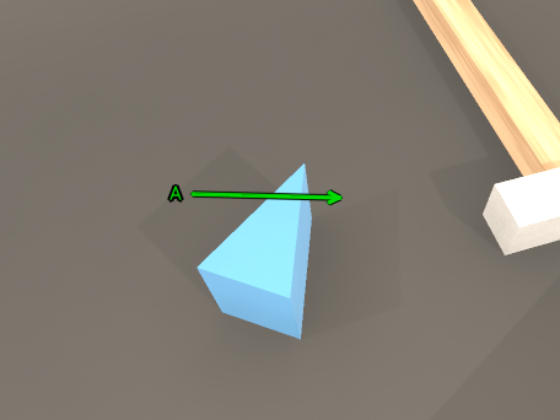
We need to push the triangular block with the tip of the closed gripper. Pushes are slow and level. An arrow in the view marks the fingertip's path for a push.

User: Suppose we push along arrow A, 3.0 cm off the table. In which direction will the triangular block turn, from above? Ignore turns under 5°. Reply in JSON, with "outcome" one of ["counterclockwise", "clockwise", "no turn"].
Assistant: {"outcome": "clockwise"}
